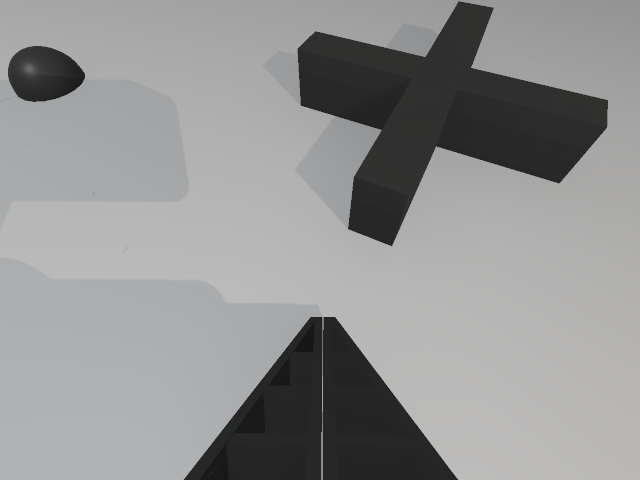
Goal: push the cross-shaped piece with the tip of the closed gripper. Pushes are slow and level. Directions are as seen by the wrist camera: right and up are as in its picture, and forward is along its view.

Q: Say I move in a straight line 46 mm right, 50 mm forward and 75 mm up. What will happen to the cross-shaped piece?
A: It slides along with almost no turn.
